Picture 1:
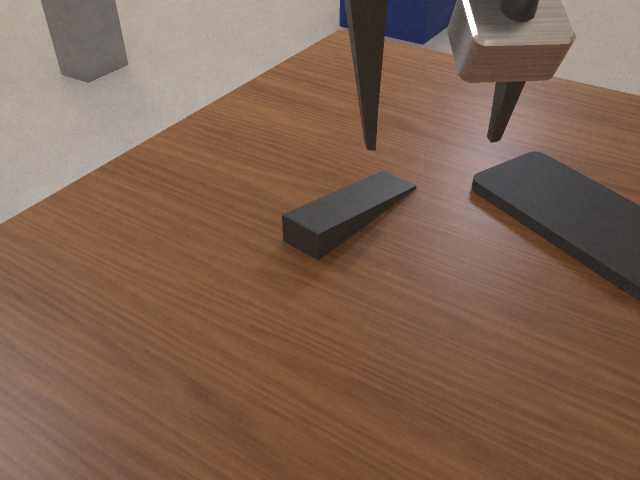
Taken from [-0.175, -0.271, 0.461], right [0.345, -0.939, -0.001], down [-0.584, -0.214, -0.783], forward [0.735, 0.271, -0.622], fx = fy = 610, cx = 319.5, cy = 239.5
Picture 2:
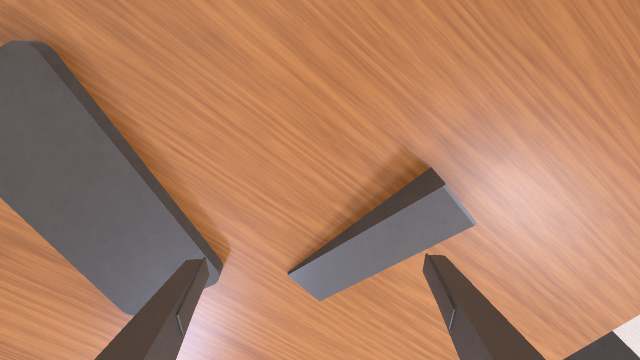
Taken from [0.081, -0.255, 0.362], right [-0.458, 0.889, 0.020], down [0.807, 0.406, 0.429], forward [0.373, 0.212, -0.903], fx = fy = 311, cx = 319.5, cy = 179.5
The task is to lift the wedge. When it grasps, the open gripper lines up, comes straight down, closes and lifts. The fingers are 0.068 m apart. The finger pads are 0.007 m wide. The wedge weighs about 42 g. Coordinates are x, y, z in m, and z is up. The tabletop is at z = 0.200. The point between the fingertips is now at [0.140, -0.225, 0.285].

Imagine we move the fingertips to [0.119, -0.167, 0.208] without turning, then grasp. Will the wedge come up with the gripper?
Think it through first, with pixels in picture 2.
Open fingertips: [362, 180] and [485, 179]
Their height above the table: 0.008 m
Way in: clear.
The fingers overlap it by 0.015 m from their tips.
They meet a corner or a slope.
That's too steep for friction to hold.
Answer: No.
